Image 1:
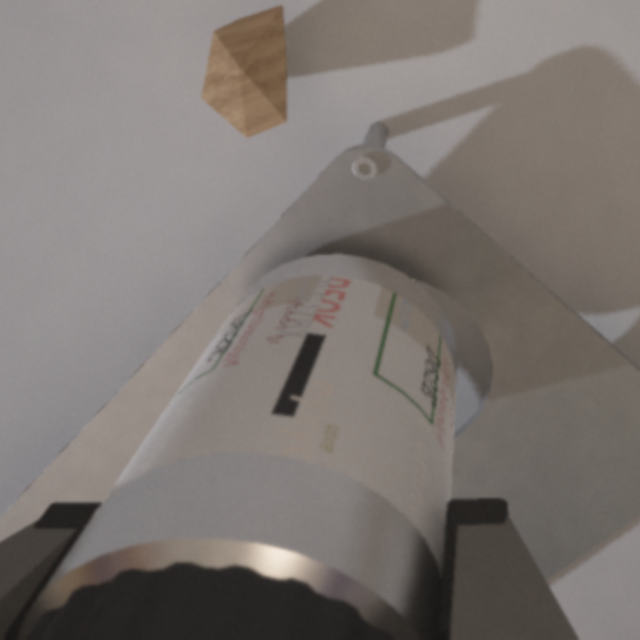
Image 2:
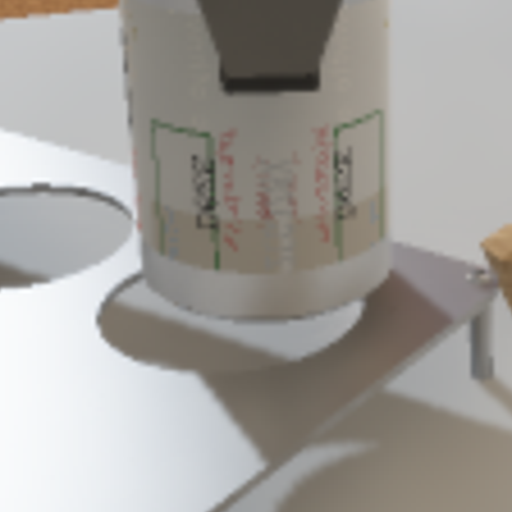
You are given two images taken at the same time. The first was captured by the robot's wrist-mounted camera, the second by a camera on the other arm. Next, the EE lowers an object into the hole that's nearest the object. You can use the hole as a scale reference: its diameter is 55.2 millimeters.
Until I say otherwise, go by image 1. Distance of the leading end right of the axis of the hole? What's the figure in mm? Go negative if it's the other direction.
-8.7

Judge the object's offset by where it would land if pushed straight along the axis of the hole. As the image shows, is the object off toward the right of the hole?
No

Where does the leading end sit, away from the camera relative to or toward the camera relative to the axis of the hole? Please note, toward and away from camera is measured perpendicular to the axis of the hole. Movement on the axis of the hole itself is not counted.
Toward

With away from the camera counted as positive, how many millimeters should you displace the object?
6.6 mm

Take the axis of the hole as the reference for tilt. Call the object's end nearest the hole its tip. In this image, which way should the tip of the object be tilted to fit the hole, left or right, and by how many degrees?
Left, 2 degrees

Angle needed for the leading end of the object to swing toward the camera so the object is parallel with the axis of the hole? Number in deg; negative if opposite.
+2

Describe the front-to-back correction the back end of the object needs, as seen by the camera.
Leaning away from the camera
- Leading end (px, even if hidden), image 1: (344, 353)
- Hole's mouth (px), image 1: (378, 373)
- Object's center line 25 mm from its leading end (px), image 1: (320, 424)
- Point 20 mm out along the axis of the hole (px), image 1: (368, 431)
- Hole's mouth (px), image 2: (231, 305)
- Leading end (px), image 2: (268, 270)
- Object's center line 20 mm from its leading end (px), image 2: (264, 182)
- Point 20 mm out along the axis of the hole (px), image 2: (222, 219)
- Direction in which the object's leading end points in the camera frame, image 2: [-0.04, 0.88, 0.48]
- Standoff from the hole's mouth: 3.7 mm
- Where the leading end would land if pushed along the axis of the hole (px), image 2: (269, 285)
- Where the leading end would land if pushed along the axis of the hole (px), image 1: (346, 344)

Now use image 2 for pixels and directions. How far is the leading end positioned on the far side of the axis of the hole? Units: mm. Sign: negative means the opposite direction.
+7.2
